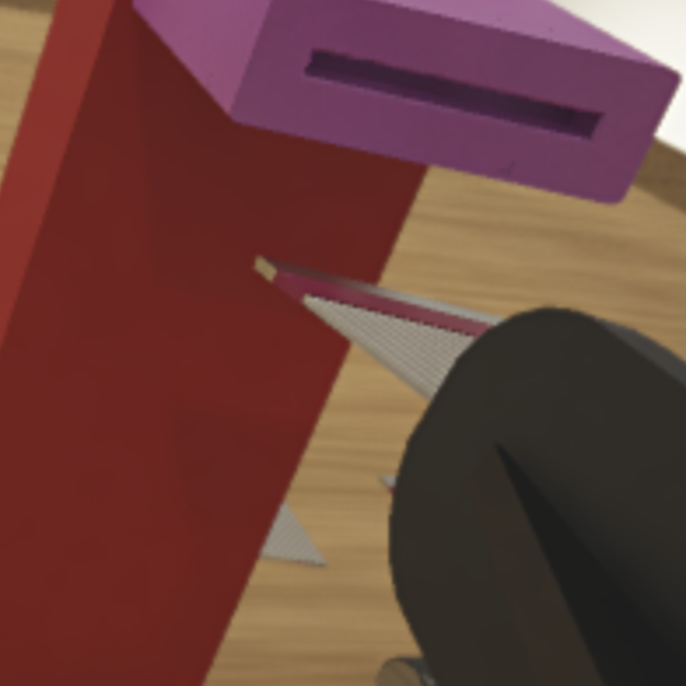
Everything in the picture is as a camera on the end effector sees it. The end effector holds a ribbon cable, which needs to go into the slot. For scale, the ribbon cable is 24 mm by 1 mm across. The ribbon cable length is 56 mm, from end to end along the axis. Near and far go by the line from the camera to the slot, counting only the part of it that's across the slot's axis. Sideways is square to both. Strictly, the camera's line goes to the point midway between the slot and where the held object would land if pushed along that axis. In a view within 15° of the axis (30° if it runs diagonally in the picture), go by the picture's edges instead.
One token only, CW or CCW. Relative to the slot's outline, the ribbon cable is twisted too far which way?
CW

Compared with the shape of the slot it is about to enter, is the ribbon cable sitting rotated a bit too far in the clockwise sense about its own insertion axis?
Yes

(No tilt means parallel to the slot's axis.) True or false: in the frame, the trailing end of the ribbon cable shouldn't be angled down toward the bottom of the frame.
False

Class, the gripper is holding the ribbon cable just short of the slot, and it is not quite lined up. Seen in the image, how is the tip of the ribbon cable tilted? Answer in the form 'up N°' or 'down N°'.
down 7°

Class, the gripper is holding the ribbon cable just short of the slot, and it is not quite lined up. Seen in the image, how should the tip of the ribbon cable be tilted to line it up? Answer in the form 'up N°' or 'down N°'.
up 7°

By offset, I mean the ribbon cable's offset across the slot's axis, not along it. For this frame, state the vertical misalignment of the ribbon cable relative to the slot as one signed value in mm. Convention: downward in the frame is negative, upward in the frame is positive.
-15 mm

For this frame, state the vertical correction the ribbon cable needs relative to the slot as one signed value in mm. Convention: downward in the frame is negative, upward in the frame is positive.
+15 mm
